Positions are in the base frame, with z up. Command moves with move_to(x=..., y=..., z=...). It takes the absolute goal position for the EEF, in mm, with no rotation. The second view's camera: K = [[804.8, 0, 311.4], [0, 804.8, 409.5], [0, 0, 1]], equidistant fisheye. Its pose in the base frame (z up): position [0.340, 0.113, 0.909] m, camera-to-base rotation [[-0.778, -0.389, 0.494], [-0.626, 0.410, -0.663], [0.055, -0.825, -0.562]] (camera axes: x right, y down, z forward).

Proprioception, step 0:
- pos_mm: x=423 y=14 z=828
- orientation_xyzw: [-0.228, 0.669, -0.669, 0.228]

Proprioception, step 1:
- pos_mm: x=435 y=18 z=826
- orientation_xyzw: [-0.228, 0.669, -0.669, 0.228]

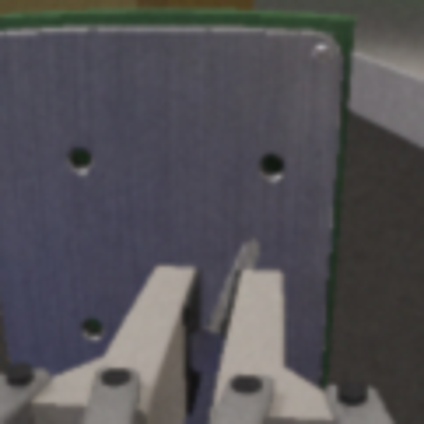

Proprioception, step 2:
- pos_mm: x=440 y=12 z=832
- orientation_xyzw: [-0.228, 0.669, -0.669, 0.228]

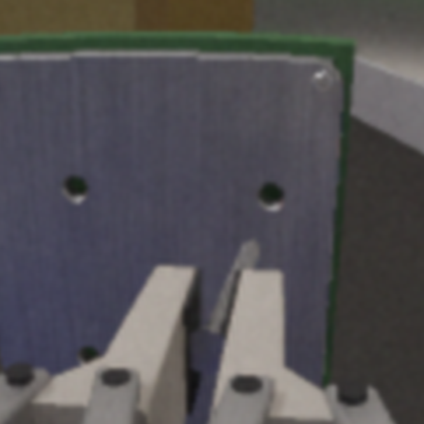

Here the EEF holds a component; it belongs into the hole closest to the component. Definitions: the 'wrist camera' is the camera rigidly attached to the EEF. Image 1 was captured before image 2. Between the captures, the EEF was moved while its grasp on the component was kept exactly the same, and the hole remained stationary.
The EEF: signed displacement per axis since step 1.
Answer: x=5 y=-6 z=6
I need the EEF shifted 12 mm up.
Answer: move_to(x=440, y=12, z=844)
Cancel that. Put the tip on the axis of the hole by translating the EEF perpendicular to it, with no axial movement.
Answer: move_to(x=440, y=12, z=832)
